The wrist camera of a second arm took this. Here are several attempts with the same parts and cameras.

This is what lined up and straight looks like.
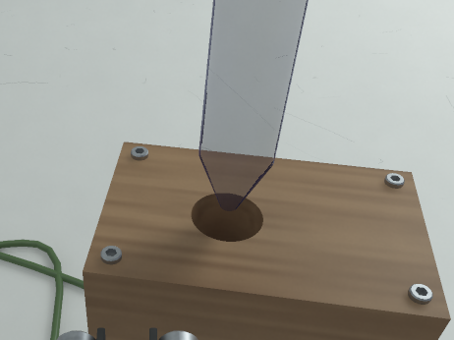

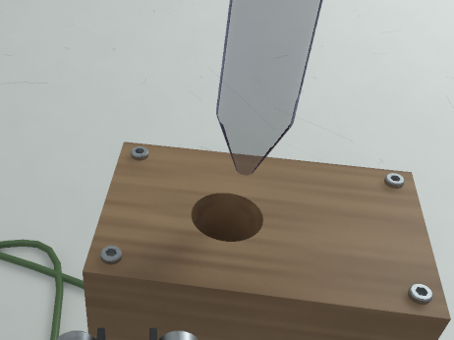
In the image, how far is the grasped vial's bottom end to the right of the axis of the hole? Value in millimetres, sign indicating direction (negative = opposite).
2.4
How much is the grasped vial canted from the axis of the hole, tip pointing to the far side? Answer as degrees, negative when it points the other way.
0
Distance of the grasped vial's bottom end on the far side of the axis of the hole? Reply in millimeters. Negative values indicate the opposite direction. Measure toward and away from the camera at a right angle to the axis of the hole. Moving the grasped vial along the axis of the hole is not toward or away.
4.0
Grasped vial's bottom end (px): x=244, y=169

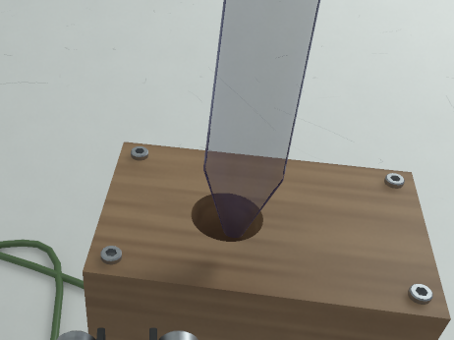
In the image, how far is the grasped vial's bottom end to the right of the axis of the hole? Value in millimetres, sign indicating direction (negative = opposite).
2.1
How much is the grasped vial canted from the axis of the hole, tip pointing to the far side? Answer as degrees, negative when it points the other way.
-12
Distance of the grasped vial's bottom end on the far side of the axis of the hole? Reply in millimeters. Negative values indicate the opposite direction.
-11.4
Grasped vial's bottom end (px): x=233, y=232

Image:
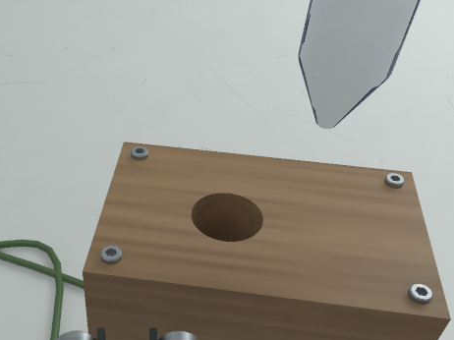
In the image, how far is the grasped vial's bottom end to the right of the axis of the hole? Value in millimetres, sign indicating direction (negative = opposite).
17.0
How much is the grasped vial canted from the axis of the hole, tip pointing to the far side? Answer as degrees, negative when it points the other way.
10
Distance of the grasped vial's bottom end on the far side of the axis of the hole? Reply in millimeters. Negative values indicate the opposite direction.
0.0
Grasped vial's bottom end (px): x=326, y=121

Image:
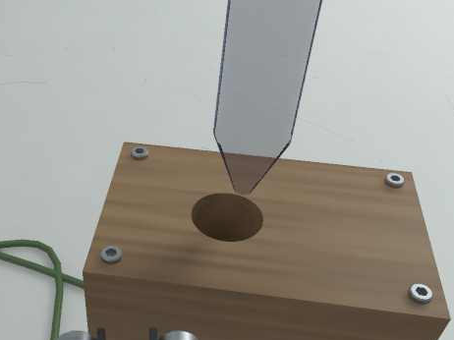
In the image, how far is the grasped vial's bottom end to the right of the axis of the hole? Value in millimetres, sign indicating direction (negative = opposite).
2.7
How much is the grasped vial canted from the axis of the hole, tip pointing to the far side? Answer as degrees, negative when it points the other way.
-2
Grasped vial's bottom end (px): x=242, y=189

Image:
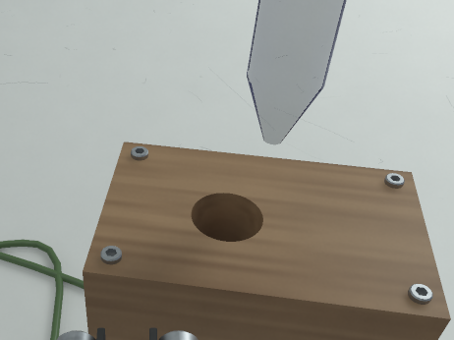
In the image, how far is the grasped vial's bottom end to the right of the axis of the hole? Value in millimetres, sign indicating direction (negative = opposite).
7.5
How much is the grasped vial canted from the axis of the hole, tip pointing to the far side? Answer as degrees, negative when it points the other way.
-6
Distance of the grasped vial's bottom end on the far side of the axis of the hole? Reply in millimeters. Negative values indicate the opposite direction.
9.7
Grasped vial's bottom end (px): x=272, y=140

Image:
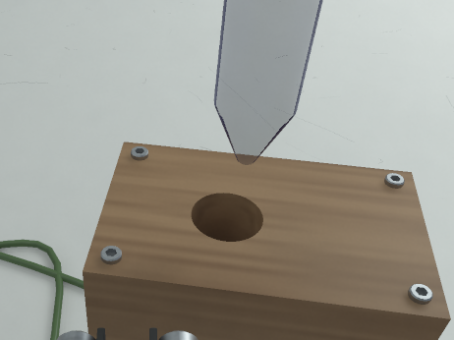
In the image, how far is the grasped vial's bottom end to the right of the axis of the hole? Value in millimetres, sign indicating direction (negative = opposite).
2.2
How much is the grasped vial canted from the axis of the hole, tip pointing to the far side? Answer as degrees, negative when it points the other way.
5
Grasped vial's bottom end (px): x=246, y=158

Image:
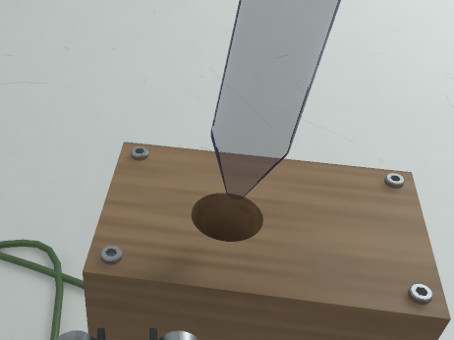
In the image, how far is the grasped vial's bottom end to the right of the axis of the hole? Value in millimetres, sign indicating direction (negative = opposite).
1.1
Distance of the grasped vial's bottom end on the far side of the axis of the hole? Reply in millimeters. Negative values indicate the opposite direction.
-3.6
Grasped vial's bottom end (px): x=235, y=193
